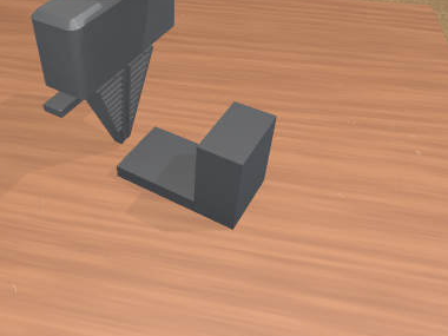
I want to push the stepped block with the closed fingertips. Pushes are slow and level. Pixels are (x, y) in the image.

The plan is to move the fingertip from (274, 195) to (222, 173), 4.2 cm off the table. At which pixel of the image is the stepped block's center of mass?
(215, 165)

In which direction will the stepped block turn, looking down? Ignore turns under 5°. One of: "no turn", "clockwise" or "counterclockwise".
clockwise
